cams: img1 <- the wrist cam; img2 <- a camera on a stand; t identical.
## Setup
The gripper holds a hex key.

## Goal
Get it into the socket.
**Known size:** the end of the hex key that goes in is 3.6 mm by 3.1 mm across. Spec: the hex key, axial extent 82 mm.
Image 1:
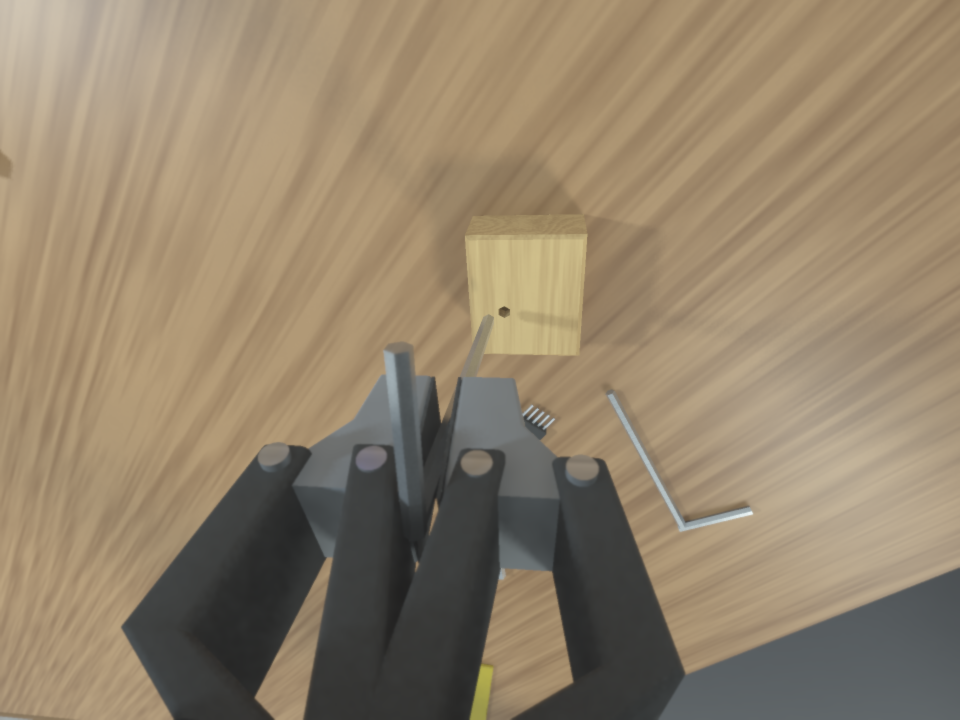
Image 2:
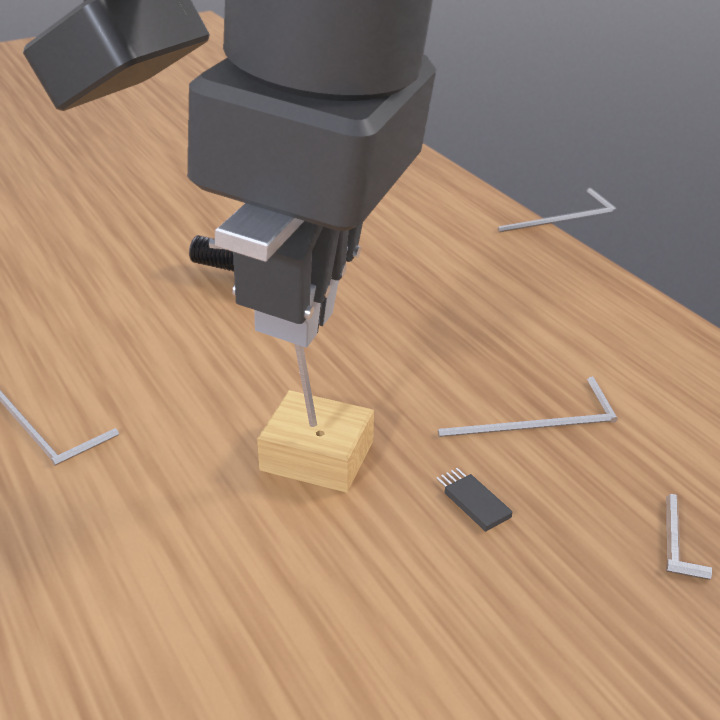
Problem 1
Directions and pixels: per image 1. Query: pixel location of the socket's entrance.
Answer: (504,312)

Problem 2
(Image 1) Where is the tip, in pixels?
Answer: (488,319)

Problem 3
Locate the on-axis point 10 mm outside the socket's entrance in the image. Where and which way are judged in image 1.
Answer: (501,328)

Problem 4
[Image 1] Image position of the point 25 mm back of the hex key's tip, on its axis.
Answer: (475,357)

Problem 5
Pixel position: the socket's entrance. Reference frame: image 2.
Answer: (320,433)

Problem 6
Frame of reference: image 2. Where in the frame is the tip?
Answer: (313,424)

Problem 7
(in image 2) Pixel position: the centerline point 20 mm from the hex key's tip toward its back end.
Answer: (306,385)

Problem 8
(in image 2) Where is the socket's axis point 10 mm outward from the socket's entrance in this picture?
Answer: (319,414)

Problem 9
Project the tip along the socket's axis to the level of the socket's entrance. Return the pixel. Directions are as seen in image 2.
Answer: (313,438)

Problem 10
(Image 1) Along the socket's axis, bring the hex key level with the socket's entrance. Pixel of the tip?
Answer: (491,307)

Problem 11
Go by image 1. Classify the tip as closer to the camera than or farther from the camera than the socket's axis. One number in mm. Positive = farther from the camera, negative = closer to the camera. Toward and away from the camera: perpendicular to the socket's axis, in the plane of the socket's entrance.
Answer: -1

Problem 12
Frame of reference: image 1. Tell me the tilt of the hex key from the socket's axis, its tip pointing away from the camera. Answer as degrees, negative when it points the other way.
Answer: +7

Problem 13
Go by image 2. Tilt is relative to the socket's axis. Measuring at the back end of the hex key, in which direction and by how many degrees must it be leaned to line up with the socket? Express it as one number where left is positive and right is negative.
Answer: -7°

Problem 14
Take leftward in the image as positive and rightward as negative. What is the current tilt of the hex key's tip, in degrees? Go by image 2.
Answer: -7°
